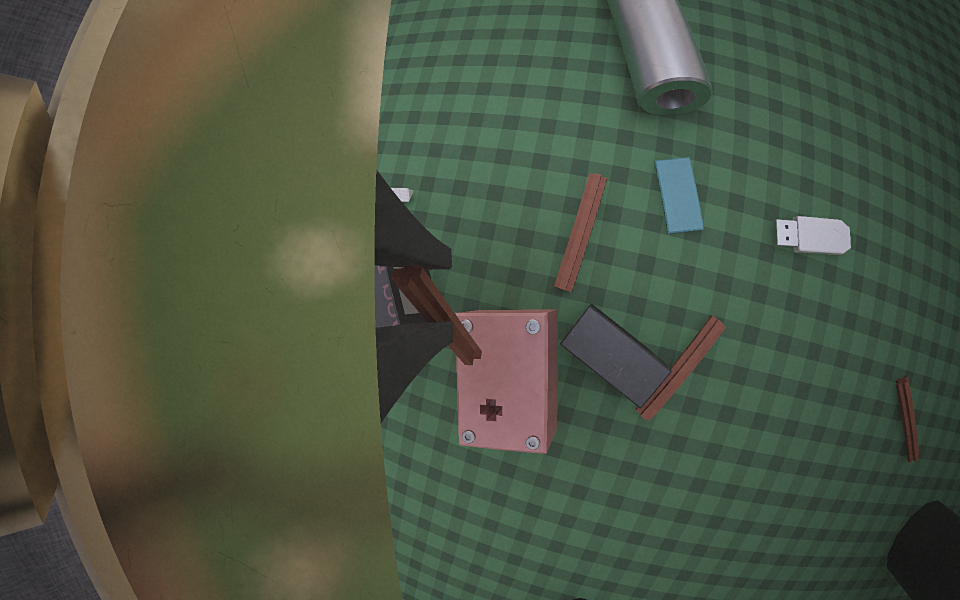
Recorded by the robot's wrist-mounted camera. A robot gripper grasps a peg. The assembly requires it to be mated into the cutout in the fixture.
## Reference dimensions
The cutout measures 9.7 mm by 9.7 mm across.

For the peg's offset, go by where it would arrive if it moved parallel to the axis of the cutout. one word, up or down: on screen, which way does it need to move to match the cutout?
down
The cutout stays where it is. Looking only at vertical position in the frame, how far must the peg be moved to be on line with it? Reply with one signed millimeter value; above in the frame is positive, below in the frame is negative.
-25.8 mm
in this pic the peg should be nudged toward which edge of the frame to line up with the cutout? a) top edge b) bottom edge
b
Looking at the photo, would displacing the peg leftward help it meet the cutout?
No
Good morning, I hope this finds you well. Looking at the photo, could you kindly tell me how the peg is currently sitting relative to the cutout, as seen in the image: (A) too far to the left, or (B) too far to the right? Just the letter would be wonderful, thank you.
A
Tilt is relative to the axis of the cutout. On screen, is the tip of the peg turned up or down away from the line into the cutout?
down
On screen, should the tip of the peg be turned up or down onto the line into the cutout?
up
